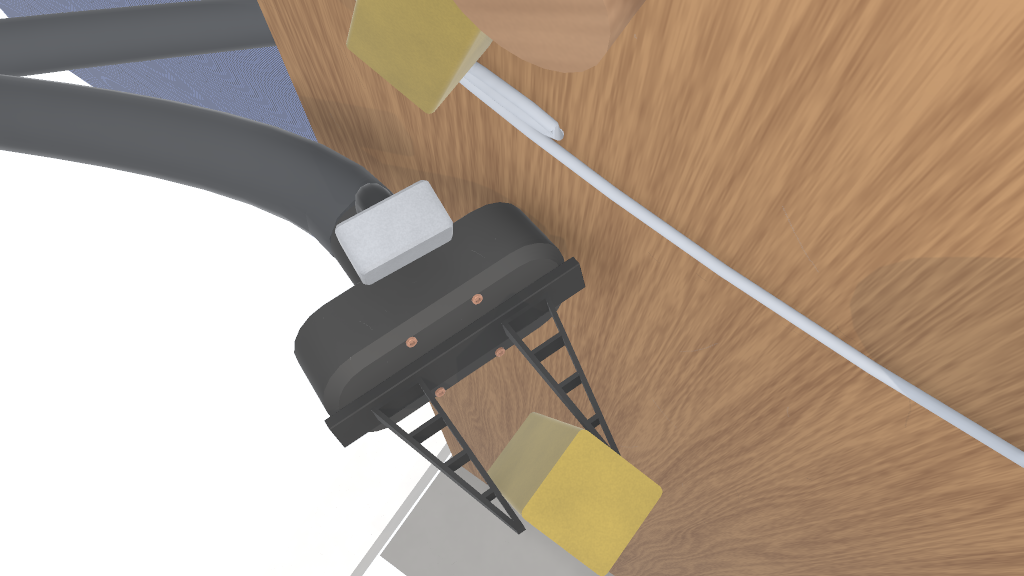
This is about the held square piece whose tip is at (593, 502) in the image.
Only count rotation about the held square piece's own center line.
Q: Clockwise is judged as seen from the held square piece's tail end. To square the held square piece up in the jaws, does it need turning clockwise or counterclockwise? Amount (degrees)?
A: Counterclockwise, 19°

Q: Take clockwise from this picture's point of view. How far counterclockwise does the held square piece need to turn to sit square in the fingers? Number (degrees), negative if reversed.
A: -19

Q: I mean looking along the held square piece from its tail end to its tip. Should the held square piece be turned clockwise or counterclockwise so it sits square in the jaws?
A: Counterclockwise

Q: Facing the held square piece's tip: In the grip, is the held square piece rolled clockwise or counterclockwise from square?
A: Counterclockwise
